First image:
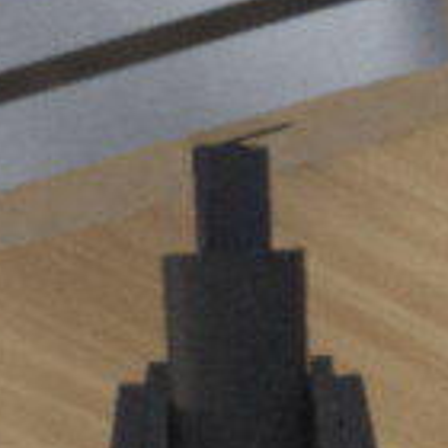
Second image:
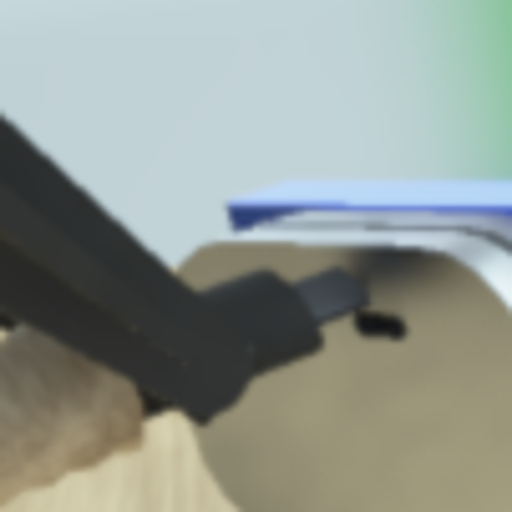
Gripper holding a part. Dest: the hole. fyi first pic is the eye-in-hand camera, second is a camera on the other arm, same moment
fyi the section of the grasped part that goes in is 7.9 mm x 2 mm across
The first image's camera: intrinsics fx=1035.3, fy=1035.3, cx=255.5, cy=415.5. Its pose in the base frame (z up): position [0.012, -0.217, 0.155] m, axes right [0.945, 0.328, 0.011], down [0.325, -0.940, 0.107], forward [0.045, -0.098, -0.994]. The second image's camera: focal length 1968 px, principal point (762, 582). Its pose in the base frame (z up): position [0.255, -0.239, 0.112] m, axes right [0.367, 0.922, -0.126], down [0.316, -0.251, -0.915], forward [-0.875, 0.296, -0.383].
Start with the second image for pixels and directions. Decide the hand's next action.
Tilt the part's rear end 14 degrees nearer to the camera, pivoting on its leading end. Turn it 31 degrees anticlockwise, as seen from its rear end. Move the part 5.8 mm toward the bottom of the picture. Then guide it straight in.
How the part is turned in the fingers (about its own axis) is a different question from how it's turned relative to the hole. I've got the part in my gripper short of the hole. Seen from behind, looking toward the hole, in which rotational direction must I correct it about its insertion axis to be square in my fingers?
Counter-clockwise
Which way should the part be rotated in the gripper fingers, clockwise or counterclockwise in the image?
Counterclockwise
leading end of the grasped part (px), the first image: (230, 145)
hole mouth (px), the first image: (247, 137)
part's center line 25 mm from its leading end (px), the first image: (241, 415)
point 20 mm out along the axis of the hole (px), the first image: (303, 336)
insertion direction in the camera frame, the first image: [-0.28, -0.95, -0.11]
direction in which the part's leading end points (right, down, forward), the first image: [-0.04, -0.99, -0.17]
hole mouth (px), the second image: (379, 325)
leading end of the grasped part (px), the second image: (354, 286)
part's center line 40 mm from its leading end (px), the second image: (63, 395)
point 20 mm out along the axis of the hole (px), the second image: (265, 373)
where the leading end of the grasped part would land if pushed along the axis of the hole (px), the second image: (360, 283)
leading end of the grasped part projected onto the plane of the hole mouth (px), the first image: (227, 133)
